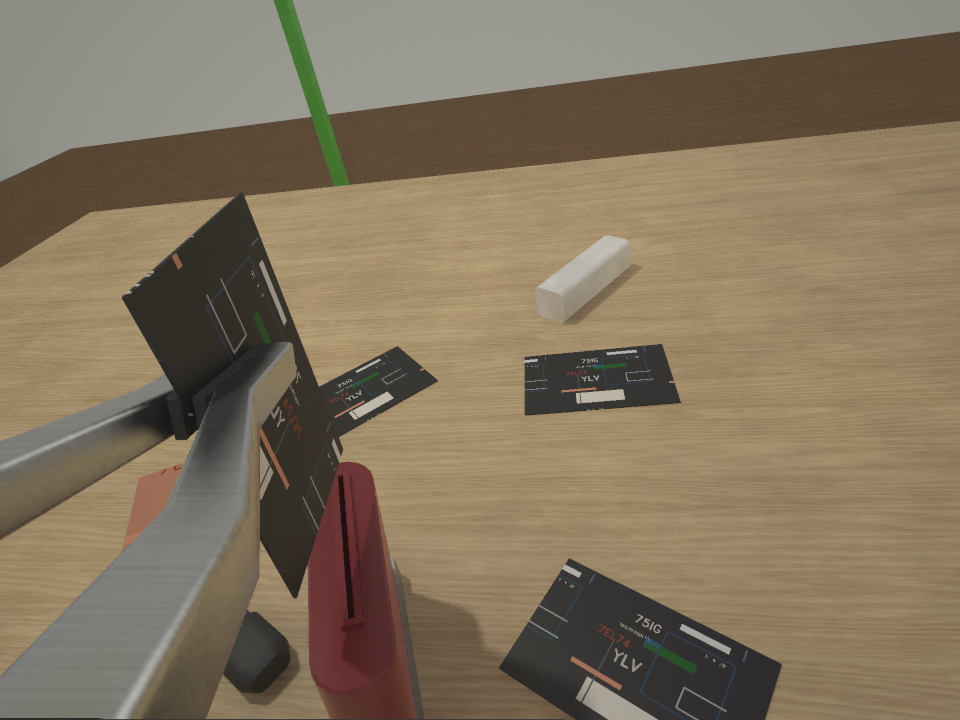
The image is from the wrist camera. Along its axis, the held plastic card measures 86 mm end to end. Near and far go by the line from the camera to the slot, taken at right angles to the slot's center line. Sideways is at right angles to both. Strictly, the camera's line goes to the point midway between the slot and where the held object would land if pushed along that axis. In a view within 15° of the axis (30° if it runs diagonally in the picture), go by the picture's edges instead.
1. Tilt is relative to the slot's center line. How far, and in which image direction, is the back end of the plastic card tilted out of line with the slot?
5° to the left

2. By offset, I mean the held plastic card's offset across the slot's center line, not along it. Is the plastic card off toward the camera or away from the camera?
toward the camera

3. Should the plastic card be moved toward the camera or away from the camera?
away from the camera

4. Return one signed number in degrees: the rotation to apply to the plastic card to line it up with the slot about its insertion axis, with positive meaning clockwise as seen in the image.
-15

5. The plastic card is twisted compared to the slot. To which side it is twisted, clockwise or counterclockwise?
Clockwise

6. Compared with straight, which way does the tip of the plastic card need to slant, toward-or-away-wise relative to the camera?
Away from the camera

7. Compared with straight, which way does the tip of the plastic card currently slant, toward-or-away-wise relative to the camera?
Toward the camera

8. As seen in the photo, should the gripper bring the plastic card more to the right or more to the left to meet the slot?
It should bring it more to the right.

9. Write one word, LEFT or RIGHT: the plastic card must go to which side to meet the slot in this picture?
RIGHT

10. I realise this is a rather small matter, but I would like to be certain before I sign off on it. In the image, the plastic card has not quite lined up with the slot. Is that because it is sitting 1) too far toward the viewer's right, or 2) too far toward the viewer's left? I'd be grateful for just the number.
2
